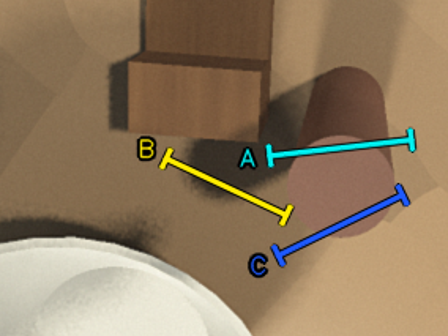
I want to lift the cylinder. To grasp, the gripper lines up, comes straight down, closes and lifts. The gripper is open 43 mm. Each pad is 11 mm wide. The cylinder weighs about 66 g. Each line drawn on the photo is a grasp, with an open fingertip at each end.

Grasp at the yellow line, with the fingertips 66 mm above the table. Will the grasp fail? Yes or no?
Yes
